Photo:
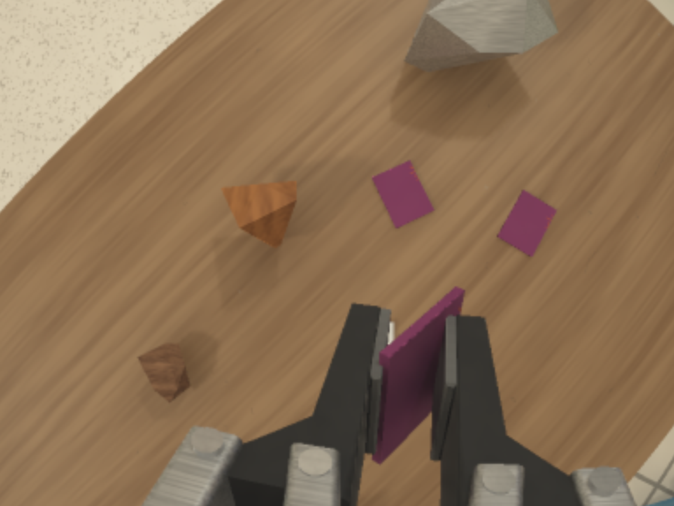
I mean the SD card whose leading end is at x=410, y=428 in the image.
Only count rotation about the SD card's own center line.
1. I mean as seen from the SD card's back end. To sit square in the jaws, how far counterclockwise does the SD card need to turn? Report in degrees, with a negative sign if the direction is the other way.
32
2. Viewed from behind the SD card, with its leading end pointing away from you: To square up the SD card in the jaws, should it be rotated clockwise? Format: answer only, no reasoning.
No
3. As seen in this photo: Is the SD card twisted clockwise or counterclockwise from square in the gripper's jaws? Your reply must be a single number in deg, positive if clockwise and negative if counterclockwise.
32
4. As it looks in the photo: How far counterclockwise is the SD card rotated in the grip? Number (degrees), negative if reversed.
-32
